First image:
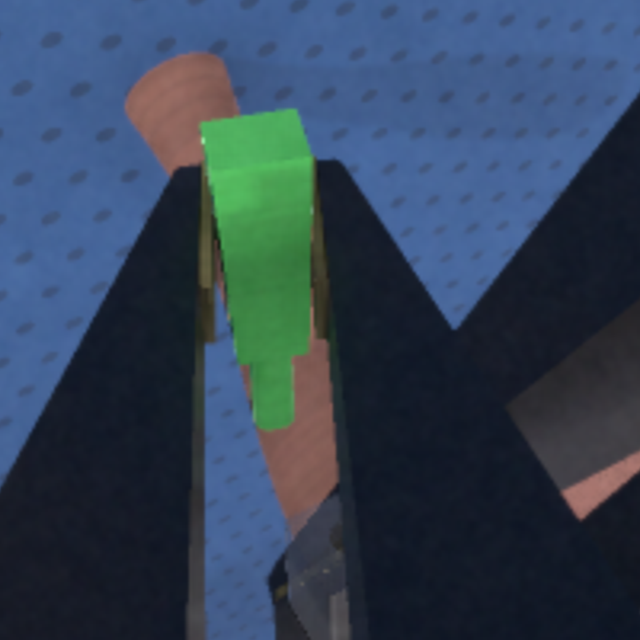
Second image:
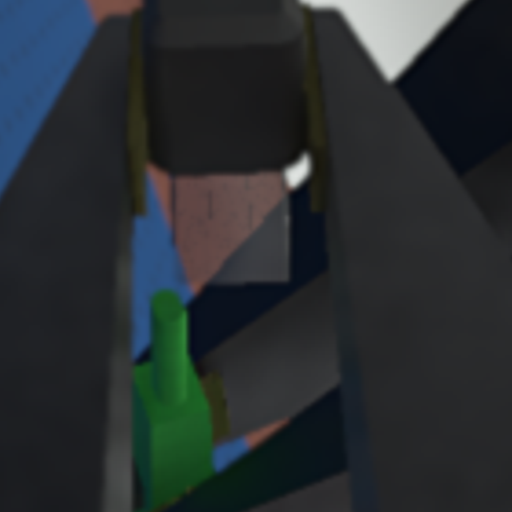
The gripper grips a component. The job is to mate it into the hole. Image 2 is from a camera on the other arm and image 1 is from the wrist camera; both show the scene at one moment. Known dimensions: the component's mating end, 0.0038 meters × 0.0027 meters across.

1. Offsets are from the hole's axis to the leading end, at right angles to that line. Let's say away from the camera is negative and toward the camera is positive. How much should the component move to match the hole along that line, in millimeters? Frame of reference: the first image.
+2.7 mm
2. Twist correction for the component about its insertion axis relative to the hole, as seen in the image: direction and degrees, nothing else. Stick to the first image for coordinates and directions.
counterclockwise 18.2°
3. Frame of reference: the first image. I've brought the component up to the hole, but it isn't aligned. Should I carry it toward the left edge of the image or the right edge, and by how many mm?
The right edge, 6.6 mm
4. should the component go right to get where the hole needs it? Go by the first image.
yes
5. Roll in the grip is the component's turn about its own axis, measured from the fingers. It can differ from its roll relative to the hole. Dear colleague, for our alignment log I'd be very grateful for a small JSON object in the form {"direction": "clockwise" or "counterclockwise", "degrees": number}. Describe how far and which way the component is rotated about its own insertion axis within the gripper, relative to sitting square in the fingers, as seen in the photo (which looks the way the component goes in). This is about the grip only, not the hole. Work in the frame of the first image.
{"direction": "counterclockwise", "degrees": 8.3}
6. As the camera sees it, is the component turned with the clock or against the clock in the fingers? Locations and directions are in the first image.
against
